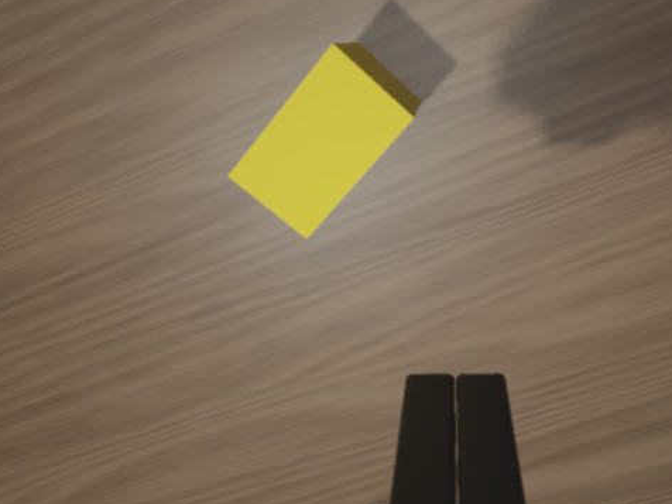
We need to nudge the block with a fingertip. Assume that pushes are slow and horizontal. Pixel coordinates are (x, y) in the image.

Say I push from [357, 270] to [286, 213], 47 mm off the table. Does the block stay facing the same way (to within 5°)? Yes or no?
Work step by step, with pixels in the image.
In the image, it goes mostly left.
The center of mass is at [334, 135]. Projected to the push's height, it's at [322, 144].
The push's line passes below the center of mass.
Pushing left, below the center of mass, turns it clockwise.
Answer: No
